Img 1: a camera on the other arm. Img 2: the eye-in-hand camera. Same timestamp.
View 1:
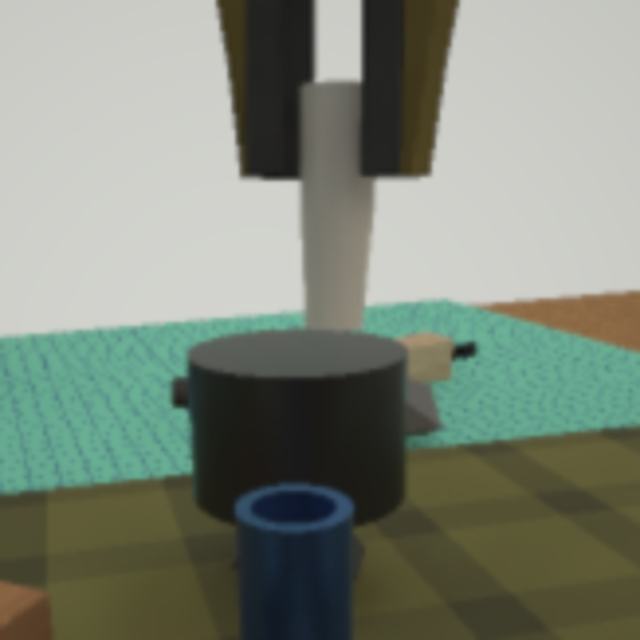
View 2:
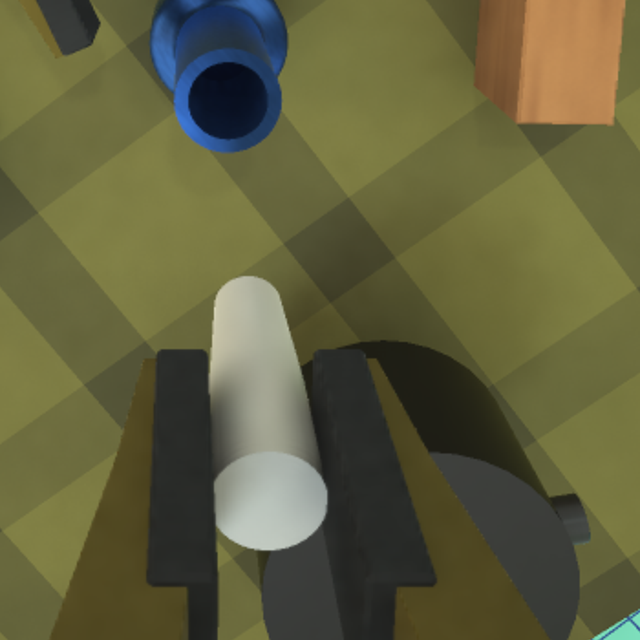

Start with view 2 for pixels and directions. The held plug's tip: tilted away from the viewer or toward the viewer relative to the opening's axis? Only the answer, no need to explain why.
Toward
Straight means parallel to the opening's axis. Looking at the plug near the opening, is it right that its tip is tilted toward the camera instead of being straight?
Yes
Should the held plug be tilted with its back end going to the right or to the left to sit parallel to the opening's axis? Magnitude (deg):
Right, 1 deg
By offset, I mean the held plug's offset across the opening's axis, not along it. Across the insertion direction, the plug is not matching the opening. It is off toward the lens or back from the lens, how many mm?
Back from the lens, 23.5 mm.
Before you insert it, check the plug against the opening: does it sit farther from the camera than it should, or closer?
Farther
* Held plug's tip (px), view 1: (333, 327)
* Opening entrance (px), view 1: (293, 506)
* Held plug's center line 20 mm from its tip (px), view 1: (337, 200)
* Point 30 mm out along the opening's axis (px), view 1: (290, 297)
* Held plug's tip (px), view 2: (247, 305)
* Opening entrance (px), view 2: (228, 101)
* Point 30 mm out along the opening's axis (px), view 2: (238, 164)
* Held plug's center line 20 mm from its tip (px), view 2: (257, 397)
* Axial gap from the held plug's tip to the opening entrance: 21.4 mm
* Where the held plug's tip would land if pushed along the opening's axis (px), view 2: (239, 242)
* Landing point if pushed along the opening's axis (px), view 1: (334, 453)
